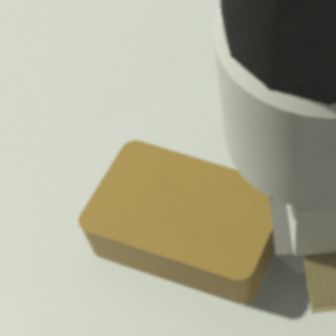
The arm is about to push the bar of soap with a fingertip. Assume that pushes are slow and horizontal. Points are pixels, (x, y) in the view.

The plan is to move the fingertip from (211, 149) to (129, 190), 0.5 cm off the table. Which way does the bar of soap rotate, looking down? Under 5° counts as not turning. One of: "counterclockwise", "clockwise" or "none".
counterclockwise

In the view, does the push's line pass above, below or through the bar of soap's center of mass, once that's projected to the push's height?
Above it

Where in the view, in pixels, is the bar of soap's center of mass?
(187, 220)

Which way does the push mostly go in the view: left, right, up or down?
left
